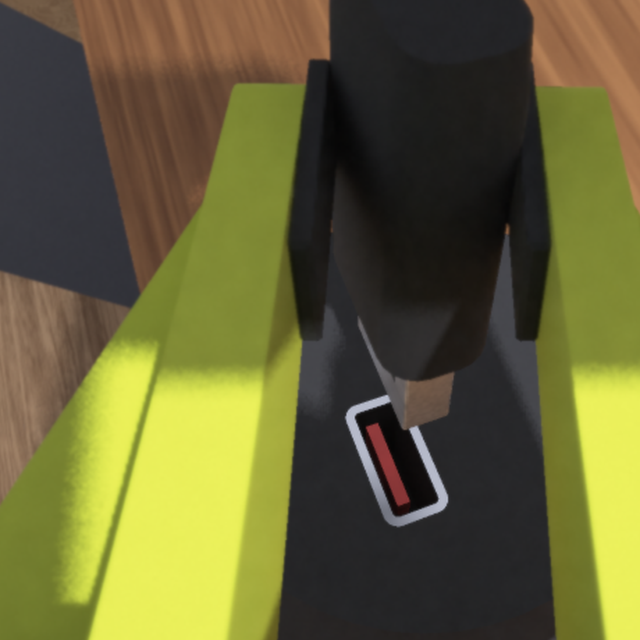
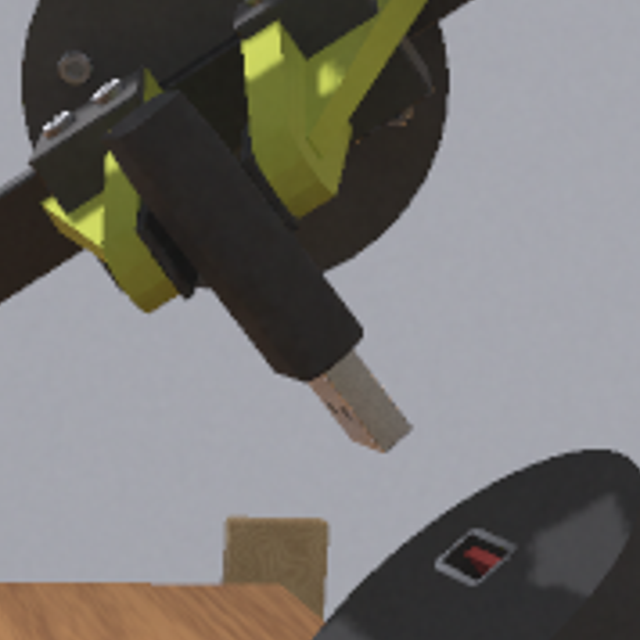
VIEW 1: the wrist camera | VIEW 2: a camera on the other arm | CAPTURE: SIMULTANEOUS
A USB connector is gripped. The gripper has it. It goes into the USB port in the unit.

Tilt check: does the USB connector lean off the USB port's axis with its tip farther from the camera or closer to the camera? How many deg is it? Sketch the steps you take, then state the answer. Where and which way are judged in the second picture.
If it were straight, the USB connector would be seen about 73° from end-on
It's seen about 73° from end-on
Its rear end leans 73 - 73 = 0°
Final answer: 0°

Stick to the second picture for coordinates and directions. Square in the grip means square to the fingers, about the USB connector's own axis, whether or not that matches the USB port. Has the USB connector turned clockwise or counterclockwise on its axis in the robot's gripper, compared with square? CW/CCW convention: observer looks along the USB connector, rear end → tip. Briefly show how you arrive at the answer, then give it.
Across its tip, its midline runs from [368, 448] to [397, 422]
Square in the fingers, that would run from [366, 446] to [398, 424]
So it's rolled about 22° counterclockwise
Final answer: Counterclockwise
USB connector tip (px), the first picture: [402, 369]
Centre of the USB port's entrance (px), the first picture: [395, 457]
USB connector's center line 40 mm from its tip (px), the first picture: [425, 49]
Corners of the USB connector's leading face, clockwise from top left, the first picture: [357, 324], [401, 310], [449, 415], [402, 432]
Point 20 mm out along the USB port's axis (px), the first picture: [403, 358]
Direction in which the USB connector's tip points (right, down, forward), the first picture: [-0.08, 0.65, 0.76]
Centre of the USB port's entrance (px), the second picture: [474, 556]
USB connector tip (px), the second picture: [382, 435]
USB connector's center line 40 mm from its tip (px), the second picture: [172, 159]
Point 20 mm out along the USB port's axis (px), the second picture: [373, 423]
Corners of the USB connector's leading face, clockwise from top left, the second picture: [352, 442], [381, 417], [414, 428], [384, 455]
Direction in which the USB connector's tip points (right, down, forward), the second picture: [0.59, 0.80, 0.15]
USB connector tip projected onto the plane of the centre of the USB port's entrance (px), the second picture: [474, 556]
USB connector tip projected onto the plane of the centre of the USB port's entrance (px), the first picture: [395, 457]
